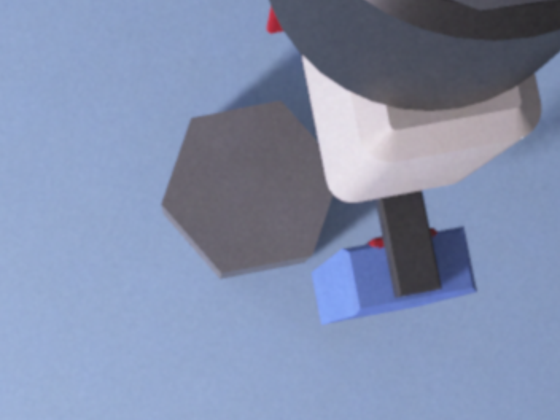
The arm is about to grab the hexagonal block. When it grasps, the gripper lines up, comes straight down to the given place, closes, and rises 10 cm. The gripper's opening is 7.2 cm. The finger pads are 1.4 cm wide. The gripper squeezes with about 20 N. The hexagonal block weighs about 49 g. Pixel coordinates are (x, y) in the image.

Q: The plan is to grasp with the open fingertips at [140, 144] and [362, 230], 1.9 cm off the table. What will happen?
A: It's held firmly, and lifts cleanly.
